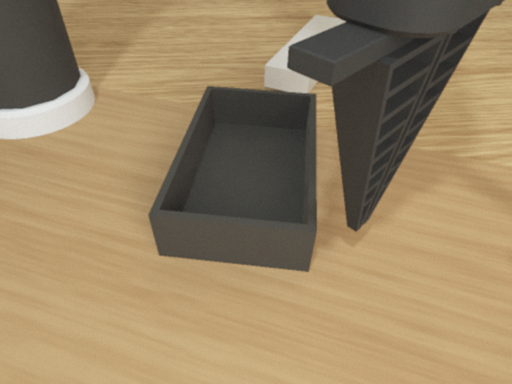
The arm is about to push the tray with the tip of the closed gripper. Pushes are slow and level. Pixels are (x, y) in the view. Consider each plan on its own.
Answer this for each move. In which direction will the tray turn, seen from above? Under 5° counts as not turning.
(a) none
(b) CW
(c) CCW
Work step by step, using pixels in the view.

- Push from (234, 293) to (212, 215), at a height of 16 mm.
Center of mass: (249, 168)
Looking along the push, its line passes 31 mm left of the center of mass.
Pushing on the left turns it clockwise.
Answer: b

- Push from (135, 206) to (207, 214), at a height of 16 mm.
Center of mass: (249, 168)
Looking along the push, its line passes 46 mm right of the center of mass.
Pushing on the right turns it counterclockwise.
Answer: c

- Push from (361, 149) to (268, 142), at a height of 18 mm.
Center of mass: (249, 168)
Looking along the push, its line passes 19 mm right of the center of mass.
Pushing on the right turns it counterclockwise.
Answer: c
